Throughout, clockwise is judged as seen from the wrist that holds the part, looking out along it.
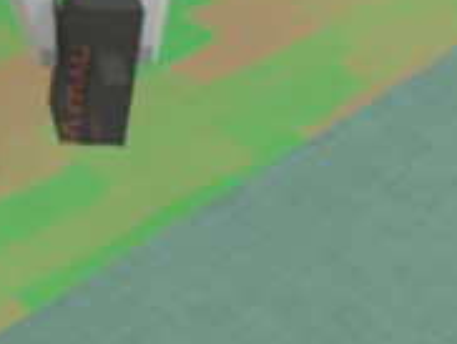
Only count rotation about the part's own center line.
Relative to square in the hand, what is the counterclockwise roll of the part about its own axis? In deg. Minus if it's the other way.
7
